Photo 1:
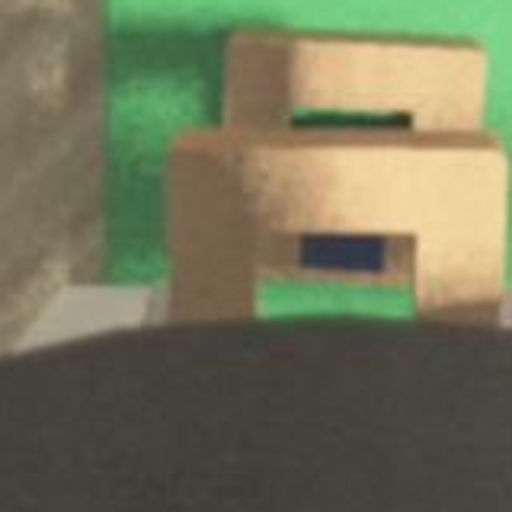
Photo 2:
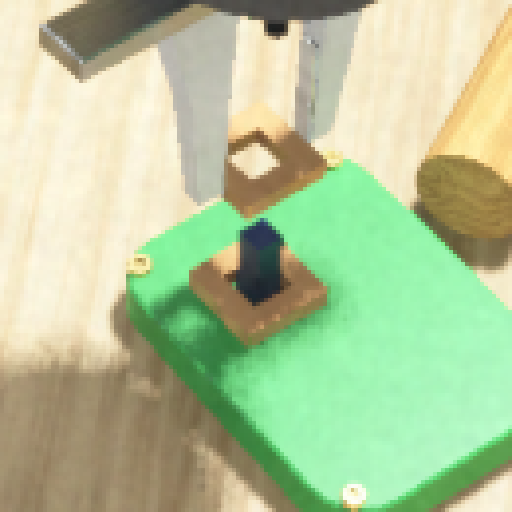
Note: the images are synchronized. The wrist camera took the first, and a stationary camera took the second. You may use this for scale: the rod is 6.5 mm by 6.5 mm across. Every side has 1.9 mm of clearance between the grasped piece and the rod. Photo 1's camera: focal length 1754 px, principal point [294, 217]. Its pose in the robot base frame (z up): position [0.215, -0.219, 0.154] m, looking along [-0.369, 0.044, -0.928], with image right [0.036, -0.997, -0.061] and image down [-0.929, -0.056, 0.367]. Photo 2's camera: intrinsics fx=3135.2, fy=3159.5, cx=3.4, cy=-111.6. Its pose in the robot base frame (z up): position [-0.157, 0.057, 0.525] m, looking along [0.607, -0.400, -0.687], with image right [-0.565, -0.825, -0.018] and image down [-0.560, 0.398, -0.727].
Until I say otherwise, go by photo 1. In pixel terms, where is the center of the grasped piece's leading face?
[334, 280]

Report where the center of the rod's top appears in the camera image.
[343, 232]

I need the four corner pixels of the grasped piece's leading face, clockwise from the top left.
[170, 126], [501, 128], [489, 426], [178, 423]

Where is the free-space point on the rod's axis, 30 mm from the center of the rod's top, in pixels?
[325, 418]

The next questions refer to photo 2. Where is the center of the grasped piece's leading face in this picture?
[253, 168]

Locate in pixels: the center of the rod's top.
[261, 234]

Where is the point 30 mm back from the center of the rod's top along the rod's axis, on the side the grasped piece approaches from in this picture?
[267, 135]

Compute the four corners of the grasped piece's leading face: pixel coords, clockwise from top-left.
[179, 160], [260, 115], [327, 176], [247, 222]

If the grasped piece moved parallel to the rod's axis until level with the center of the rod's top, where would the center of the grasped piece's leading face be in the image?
[250, 223]

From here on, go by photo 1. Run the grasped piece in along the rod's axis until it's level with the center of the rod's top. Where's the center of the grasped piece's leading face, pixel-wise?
[344, 190]

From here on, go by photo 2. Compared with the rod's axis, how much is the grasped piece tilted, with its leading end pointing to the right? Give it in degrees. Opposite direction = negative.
-0.8

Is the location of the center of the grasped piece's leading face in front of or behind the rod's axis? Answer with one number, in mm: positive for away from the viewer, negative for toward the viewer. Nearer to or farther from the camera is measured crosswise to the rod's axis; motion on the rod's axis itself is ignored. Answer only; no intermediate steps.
+3

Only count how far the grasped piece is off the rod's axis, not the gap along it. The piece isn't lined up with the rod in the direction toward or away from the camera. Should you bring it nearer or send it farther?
Nearer

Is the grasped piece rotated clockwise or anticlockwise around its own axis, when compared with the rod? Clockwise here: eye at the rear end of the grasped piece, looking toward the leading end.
Anticlockwise

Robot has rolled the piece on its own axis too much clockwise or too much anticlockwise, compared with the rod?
anticlockwise

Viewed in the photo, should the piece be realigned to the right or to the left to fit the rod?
Right
